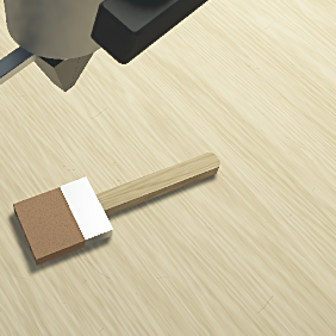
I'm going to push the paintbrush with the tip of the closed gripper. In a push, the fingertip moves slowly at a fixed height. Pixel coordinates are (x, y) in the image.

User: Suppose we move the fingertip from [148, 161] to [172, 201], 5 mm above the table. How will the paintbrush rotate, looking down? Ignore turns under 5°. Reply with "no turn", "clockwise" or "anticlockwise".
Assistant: clockwise
